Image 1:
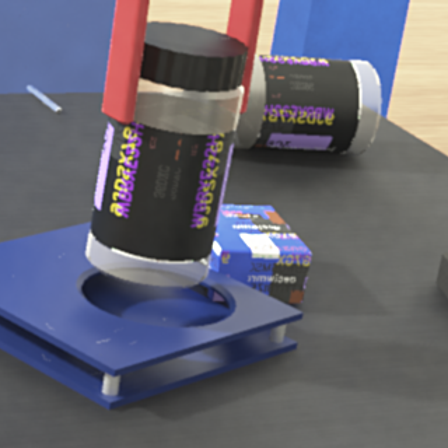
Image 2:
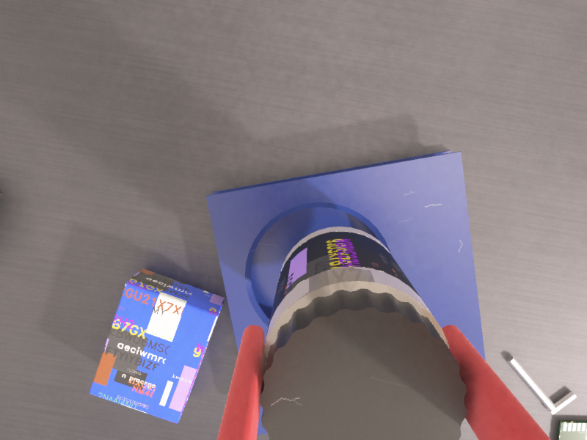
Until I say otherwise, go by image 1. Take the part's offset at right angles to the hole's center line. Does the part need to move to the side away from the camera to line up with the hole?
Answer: Yes

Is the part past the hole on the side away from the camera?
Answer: No

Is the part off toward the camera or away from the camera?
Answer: toward the camera

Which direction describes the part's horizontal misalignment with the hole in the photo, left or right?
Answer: Left
